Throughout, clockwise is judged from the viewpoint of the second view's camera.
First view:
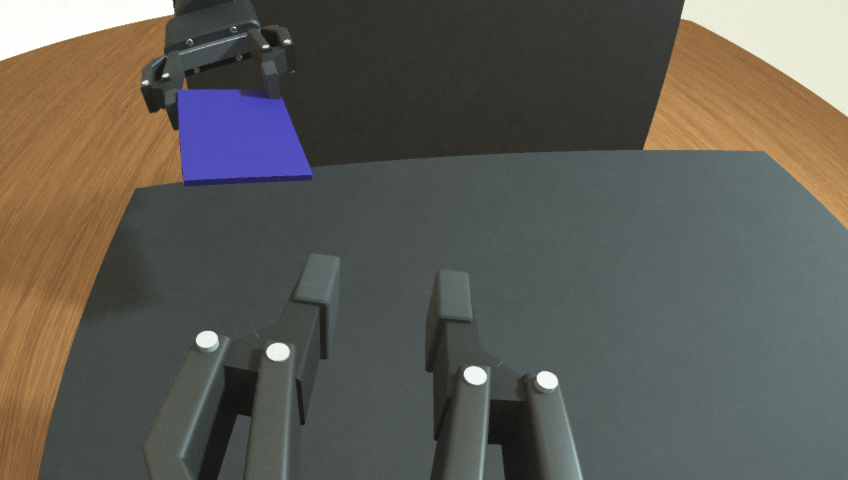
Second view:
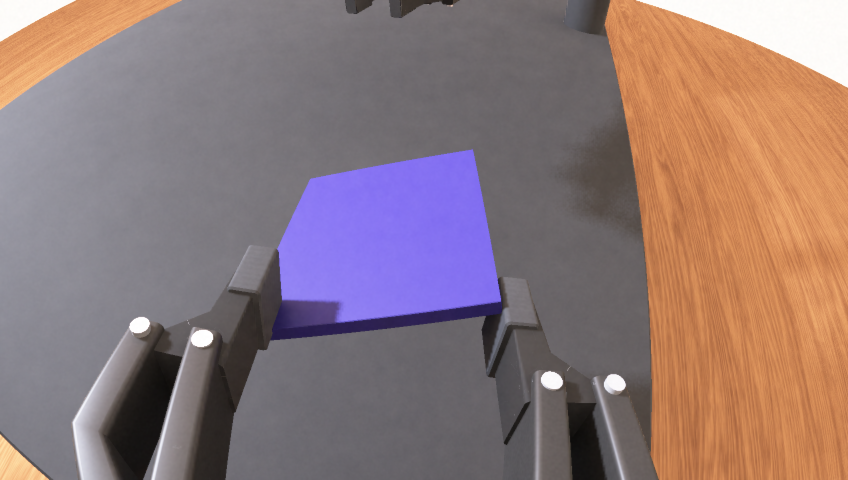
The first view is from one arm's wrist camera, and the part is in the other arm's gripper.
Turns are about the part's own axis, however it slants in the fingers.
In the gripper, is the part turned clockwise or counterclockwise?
counterclockwise
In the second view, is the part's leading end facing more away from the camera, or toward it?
away
